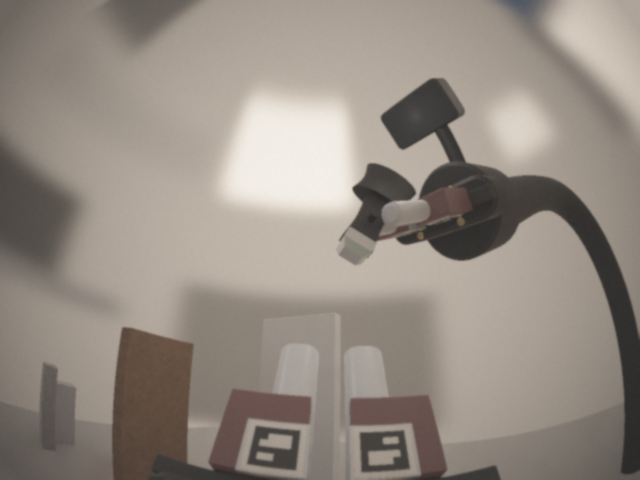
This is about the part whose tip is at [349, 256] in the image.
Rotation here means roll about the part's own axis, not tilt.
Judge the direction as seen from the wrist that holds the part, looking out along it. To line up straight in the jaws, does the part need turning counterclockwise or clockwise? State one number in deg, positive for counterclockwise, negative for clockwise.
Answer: 19
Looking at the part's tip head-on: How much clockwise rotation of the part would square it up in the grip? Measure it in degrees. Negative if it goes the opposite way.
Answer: 19
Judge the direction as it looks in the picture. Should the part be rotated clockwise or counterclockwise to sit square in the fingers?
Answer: Clockwise
